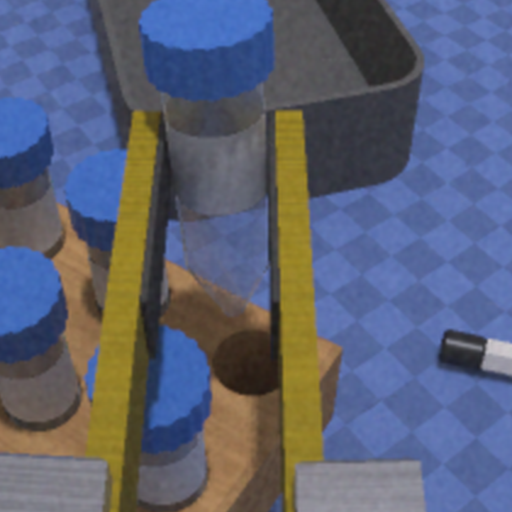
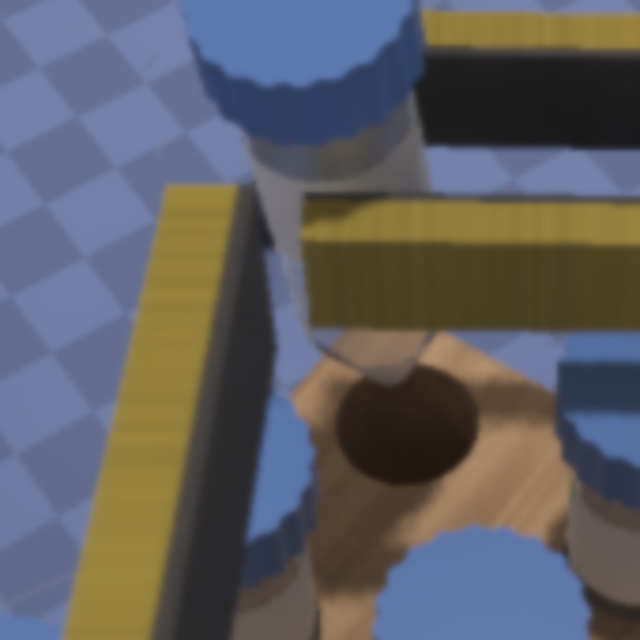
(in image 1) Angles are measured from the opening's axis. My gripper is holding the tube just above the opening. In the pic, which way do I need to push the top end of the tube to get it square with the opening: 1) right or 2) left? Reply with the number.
1

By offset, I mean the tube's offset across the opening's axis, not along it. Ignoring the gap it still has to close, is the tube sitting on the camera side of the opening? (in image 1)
No

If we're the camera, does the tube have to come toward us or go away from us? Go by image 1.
toward us

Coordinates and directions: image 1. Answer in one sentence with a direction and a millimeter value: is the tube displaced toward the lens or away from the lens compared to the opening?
It is displaced 1.2 mm away from the lens.

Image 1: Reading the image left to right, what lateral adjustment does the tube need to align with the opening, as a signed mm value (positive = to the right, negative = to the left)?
+4.0 mm

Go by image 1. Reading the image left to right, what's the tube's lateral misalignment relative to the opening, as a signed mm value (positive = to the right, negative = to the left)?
-4.0 mm

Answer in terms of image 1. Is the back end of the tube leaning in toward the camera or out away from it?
away
